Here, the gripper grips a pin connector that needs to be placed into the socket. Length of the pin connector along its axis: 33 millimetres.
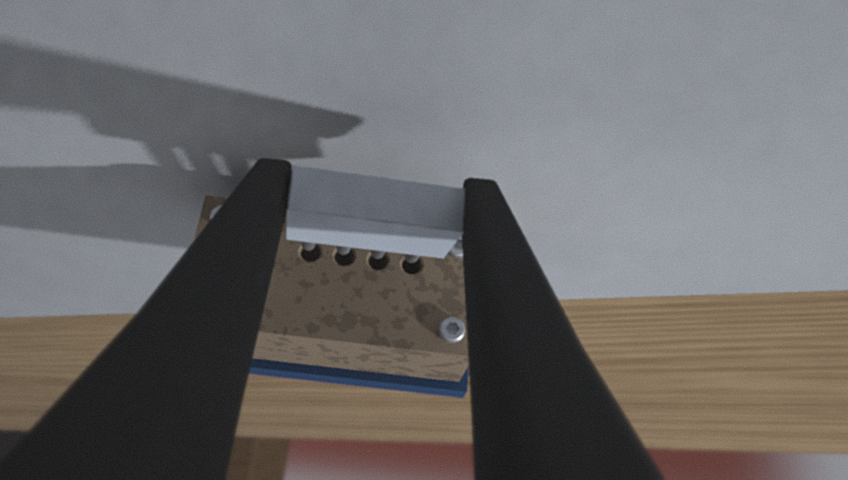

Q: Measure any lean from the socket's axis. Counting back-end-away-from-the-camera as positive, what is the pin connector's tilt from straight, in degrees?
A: -8 degrees

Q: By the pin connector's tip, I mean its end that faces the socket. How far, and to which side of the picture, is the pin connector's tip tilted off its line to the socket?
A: 5° to the left

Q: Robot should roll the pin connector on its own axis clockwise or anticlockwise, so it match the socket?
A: clockwise
